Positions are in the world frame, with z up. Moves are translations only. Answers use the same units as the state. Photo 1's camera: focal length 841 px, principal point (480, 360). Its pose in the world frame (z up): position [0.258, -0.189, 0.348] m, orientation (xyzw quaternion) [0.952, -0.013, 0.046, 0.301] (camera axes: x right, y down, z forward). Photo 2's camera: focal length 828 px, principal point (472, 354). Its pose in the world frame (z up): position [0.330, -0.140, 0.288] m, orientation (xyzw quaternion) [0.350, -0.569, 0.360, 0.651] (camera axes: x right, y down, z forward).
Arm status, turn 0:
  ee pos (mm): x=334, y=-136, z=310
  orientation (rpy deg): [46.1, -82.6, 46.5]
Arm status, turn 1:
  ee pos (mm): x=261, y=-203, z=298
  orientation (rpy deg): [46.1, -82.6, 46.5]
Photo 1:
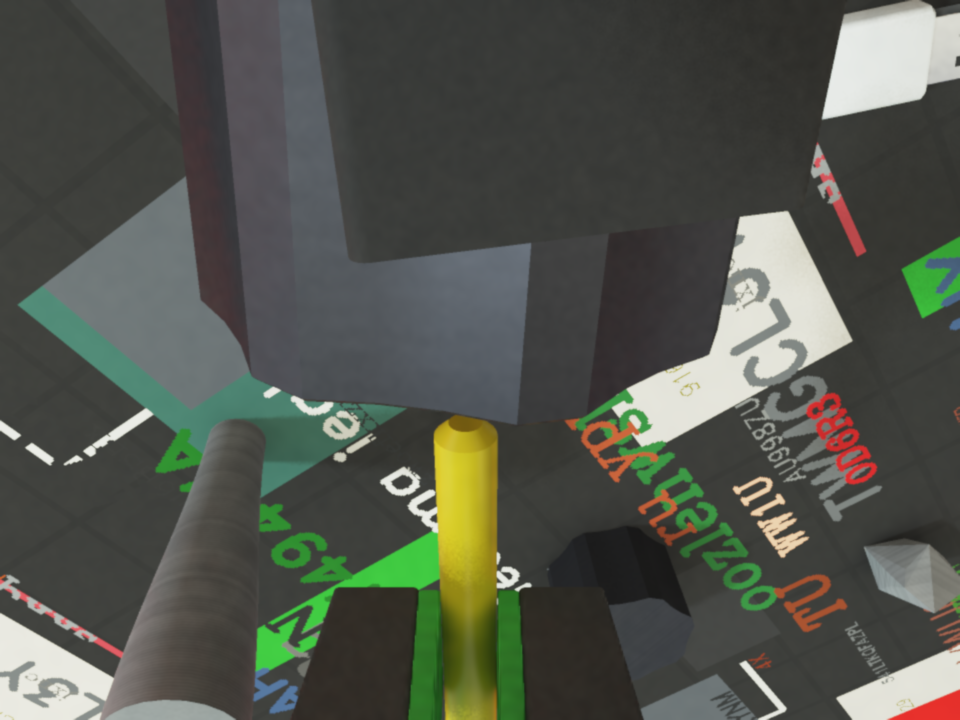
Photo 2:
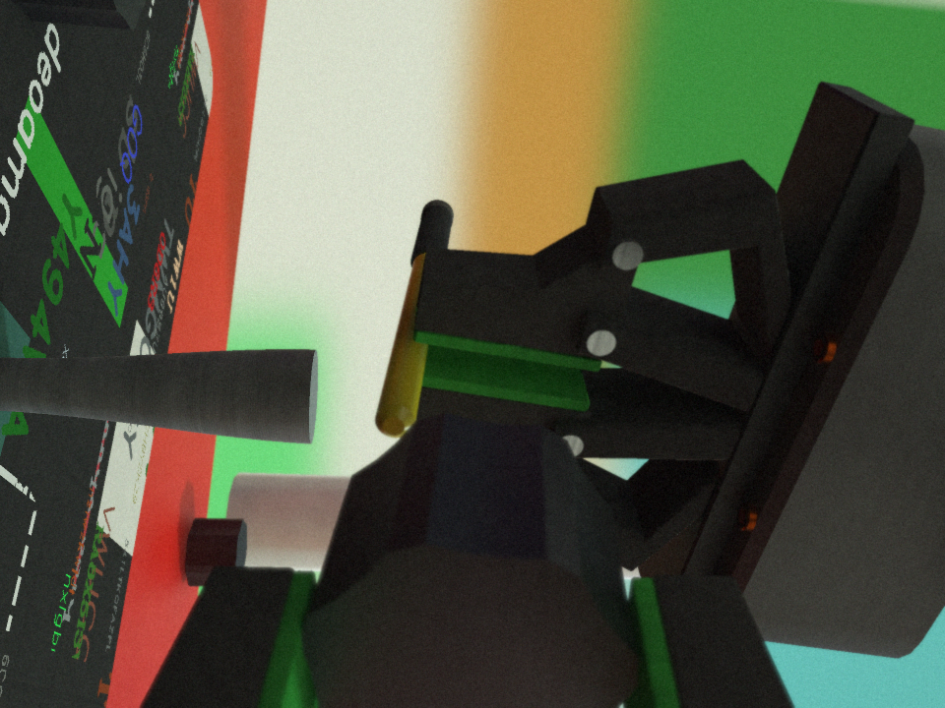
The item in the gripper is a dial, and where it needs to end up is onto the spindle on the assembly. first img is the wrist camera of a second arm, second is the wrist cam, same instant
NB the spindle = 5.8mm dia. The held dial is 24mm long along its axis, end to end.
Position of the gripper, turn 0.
x=334, y=-136, z=310
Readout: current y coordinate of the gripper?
-203 mm
